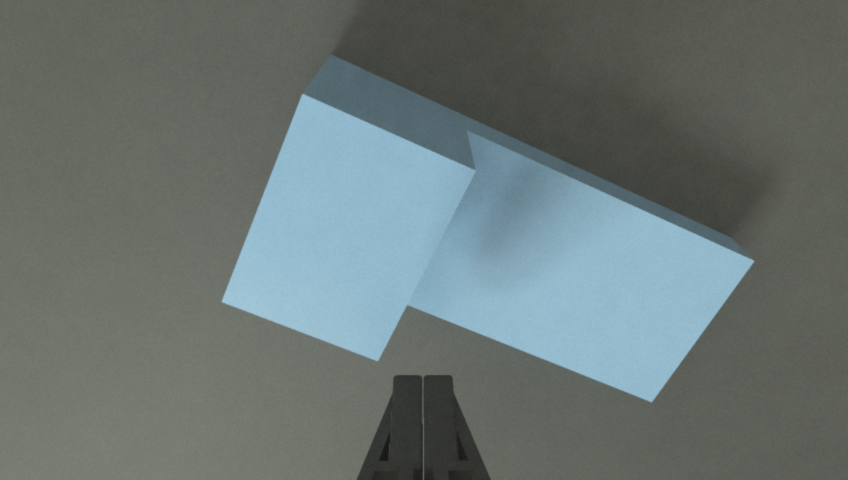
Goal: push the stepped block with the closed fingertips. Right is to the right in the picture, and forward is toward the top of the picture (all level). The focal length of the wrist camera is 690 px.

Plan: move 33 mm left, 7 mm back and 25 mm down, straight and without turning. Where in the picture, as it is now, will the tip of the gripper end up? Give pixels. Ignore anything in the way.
[278, 354]

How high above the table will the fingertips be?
7 mm

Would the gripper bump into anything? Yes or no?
No

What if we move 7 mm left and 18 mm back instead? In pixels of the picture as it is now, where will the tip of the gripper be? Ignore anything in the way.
[386, 468]
